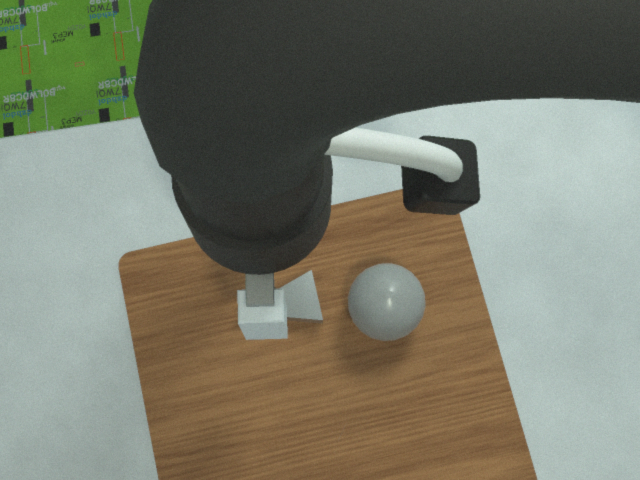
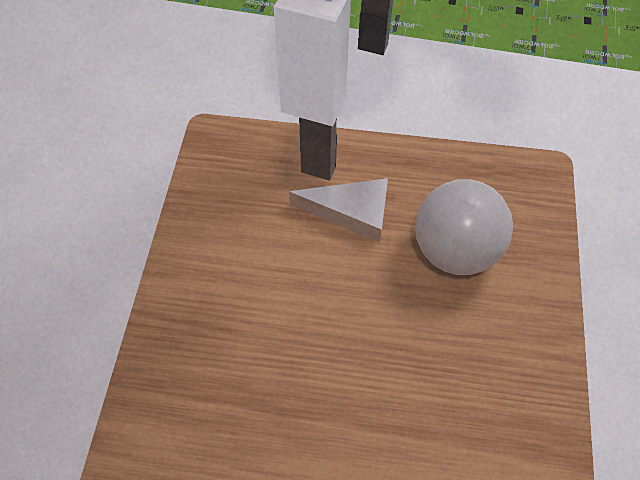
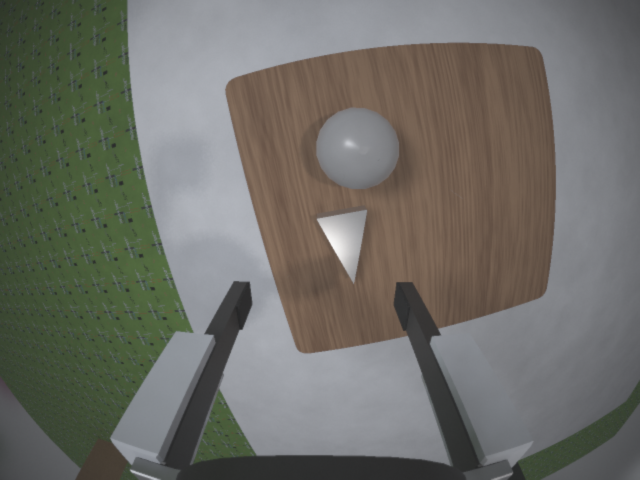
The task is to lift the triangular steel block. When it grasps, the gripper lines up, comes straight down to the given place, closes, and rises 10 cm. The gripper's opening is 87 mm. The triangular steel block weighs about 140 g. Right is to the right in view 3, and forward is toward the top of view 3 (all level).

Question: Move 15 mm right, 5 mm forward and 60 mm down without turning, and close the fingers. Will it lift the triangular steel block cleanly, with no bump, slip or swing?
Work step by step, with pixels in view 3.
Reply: Open fingertips: [286, 249] and [397, 249]
Their height above the table: 20 mm
Way in: clear.
Between the pads: nothing. They close 4 mm short of it.
Answer: No.

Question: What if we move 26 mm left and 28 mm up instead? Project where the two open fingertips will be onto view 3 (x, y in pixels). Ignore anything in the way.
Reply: [195, 315] and [356, 321]

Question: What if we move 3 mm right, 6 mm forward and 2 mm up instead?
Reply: [255, 286] and [401, 286]

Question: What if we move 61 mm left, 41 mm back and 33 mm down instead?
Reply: [194, 312] and [300, 318]

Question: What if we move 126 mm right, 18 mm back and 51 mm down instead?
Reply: [424, 280] and [510, 276]
